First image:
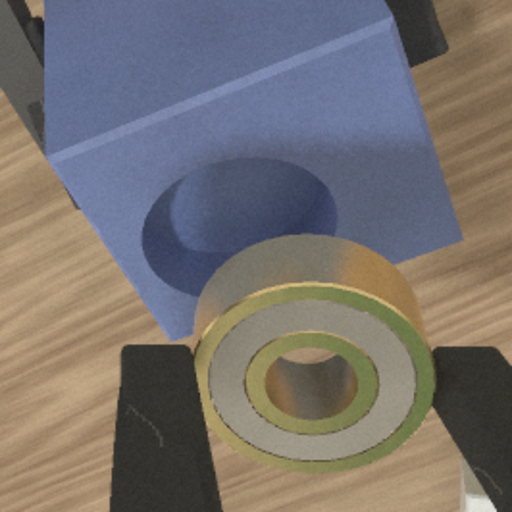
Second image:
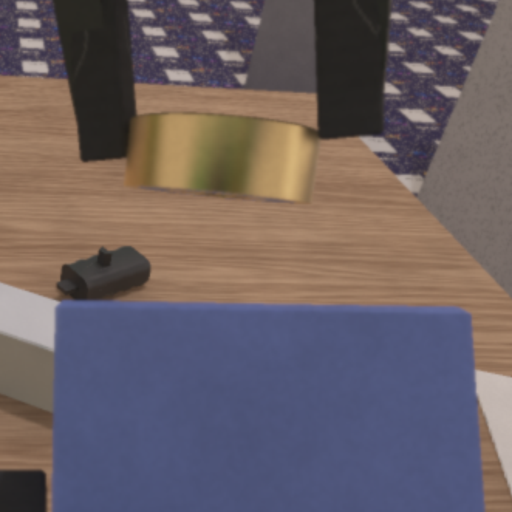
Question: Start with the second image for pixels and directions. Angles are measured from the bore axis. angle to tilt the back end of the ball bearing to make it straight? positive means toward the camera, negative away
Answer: -14.4°
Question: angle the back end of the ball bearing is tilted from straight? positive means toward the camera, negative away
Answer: +14.4°
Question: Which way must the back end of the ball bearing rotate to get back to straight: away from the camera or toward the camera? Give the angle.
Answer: Away from the camera, 14.4°
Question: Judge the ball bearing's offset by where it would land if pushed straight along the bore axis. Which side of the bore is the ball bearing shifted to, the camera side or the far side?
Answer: The camera side, 1.7 mm.
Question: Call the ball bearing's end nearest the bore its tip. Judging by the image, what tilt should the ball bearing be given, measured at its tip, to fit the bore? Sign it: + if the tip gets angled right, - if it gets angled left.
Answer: 8.6°
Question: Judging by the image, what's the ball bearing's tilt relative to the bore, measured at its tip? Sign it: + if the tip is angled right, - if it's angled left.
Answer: -8.6°
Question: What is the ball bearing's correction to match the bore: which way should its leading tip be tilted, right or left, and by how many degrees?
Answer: Right, 8.6 degrees
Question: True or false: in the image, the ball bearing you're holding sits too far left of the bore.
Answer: True
